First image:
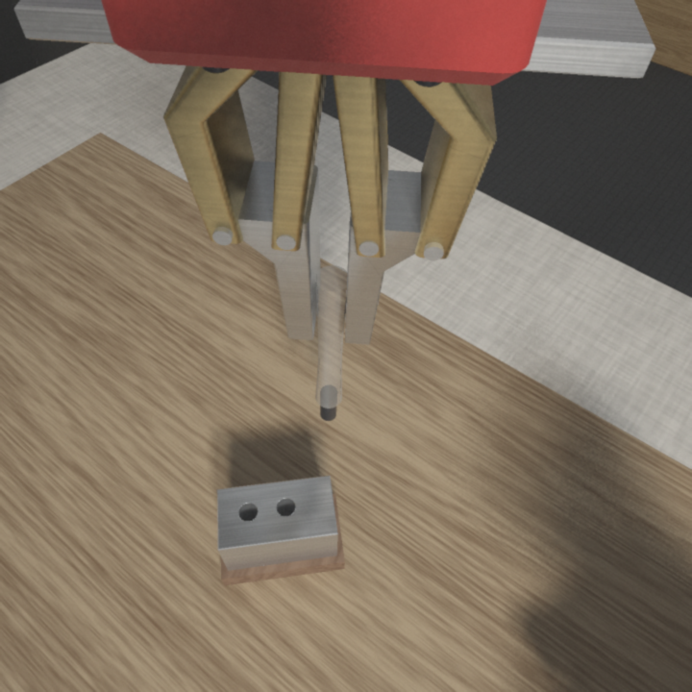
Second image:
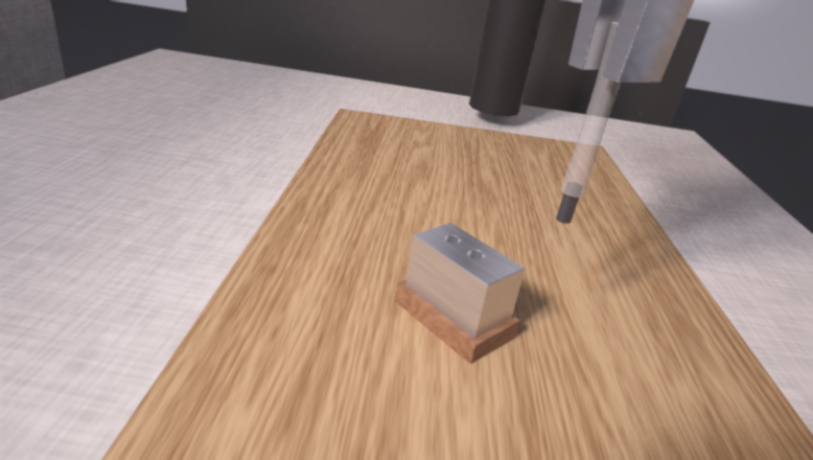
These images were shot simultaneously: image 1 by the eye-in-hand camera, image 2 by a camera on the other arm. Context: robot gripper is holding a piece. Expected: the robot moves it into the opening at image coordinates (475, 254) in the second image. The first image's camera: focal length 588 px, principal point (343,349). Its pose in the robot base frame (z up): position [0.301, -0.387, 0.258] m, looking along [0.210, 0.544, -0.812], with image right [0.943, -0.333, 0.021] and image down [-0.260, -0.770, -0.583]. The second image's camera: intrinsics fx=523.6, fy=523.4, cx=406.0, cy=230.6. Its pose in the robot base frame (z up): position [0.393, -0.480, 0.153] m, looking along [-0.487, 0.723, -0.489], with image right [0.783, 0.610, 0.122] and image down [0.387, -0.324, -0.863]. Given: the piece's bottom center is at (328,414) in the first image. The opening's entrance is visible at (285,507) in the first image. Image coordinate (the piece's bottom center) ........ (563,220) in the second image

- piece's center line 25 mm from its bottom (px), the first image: (329,379)
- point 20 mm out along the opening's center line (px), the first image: (282,486)
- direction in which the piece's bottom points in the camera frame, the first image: [-0.04, 0.58, 0.81]
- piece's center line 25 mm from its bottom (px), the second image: (581,165)
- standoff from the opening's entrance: 19 mm
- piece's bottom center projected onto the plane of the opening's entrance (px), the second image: (551,258)
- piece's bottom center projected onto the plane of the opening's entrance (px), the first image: (328,437)

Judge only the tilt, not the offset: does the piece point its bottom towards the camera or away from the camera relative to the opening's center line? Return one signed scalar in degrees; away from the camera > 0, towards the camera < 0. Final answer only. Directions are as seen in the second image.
+1

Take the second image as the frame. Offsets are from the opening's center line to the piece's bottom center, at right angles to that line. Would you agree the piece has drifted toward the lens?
No

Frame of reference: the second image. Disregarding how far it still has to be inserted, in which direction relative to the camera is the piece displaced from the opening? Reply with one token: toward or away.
away

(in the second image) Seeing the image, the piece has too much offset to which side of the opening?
The right

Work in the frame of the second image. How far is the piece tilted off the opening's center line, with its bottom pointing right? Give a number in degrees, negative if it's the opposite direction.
-1
